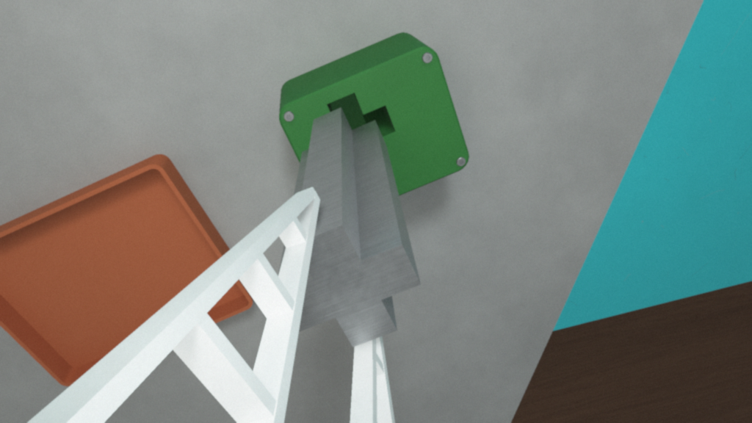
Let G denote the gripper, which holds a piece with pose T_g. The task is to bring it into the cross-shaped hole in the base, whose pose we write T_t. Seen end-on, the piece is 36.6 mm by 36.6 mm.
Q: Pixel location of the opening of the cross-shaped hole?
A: [355, 133]

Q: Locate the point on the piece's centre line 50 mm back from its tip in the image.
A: [345, 193]

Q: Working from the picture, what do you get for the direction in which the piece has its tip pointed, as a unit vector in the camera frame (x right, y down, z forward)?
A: [-0.06, -0.44, 0.89]

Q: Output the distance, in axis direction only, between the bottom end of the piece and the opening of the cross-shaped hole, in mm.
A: 16 mm

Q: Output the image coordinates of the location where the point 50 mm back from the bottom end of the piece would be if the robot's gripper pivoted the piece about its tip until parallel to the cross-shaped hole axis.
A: [356, 193]

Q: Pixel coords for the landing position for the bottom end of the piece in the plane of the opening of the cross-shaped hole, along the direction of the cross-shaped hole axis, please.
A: [341, 138]

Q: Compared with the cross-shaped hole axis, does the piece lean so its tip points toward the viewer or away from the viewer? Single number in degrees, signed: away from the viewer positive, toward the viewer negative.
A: 1.5

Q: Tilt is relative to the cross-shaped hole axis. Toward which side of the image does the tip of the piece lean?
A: Right

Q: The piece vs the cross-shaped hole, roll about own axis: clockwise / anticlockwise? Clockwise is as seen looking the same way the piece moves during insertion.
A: anticlockwise
